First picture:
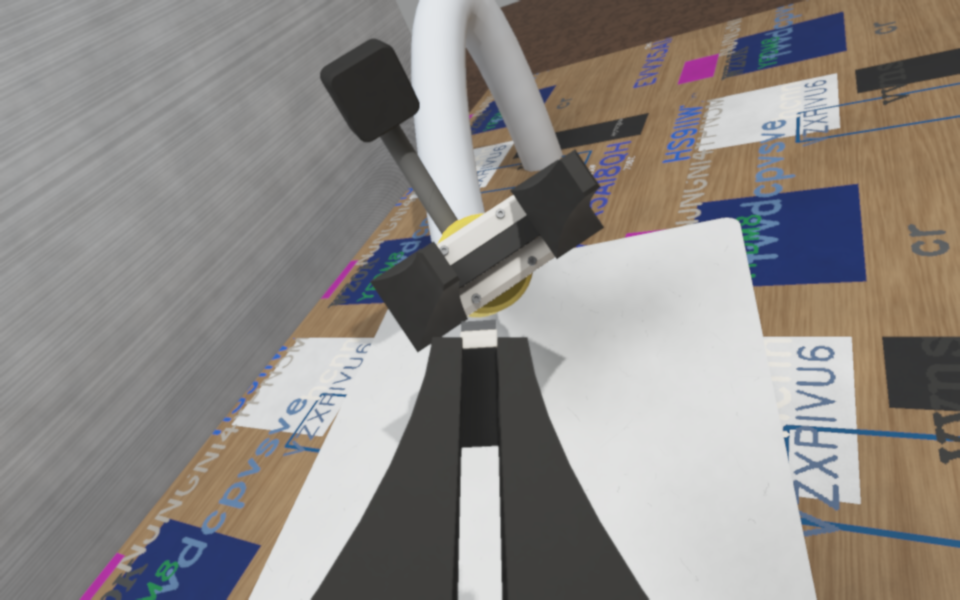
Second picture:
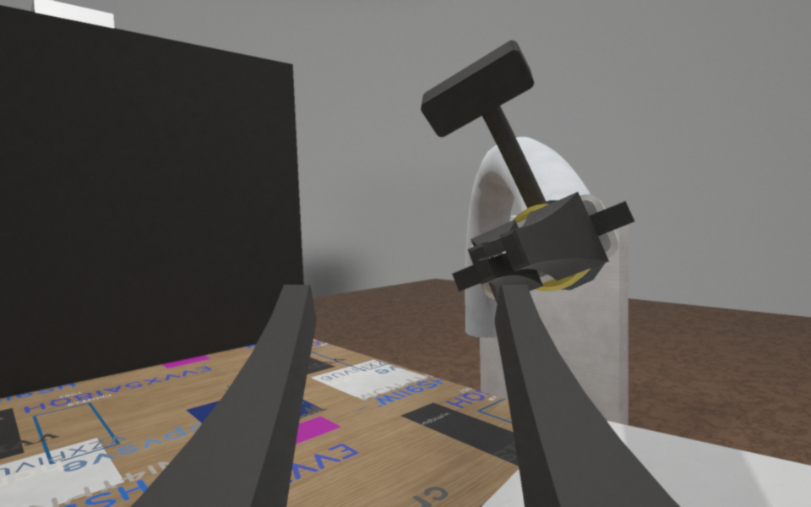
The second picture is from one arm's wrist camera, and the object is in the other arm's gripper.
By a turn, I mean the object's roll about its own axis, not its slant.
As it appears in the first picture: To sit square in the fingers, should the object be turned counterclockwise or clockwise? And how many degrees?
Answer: clockwise, 5.3°

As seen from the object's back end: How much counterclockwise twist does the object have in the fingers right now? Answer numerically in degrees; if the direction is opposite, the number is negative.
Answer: +5.3
